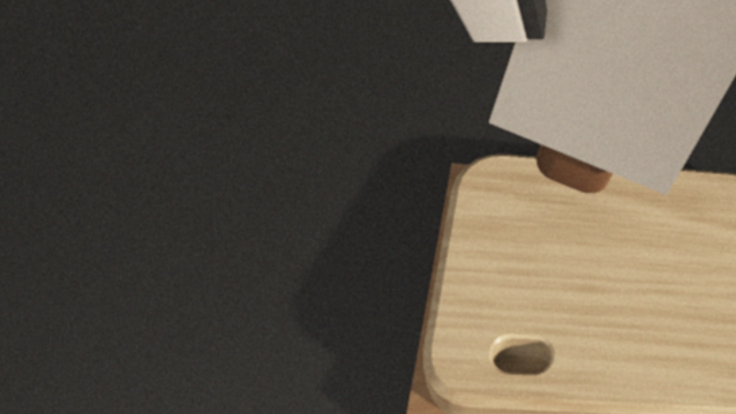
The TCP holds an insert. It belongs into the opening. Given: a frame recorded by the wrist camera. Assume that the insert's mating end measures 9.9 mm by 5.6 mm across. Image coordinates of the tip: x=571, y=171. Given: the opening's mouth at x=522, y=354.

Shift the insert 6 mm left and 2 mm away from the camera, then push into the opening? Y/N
No. Tilt the insert's back end 12 deg left and 5 deg toward the camera, pivoting on its tip. Twist it 14 deg counterclockwise, as seen from its back end. Then make that move, and slide it straight in.

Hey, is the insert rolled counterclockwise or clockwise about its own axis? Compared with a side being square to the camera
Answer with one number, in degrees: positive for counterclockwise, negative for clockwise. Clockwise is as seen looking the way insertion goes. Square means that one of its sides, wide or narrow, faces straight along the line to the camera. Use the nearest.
2

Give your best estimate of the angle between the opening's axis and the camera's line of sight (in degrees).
22 deg

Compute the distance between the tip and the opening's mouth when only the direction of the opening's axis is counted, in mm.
68 mm

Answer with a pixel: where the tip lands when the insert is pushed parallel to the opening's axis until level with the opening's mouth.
x=552, y=364

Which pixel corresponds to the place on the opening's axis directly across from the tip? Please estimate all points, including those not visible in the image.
x=527, y=156
